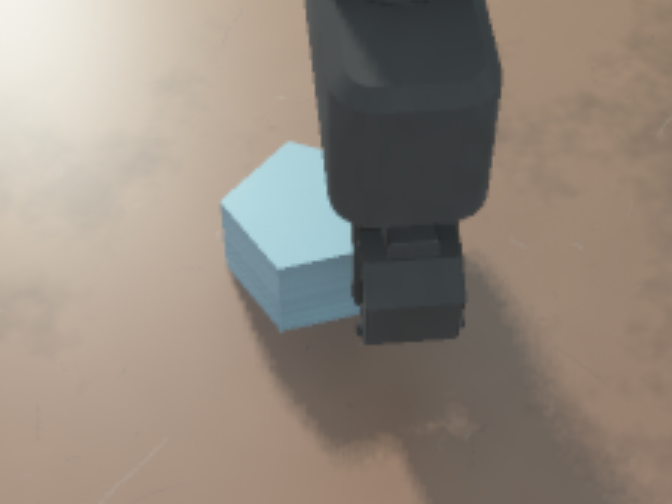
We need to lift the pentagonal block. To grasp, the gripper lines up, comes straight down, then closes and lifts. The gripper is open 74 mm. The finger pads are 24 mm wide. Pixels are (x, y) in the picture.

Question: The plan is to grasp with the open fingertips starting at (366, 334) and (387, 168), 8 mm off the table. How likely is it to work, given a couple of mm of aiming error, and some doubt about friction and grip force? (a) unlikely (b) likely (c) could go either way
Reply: b
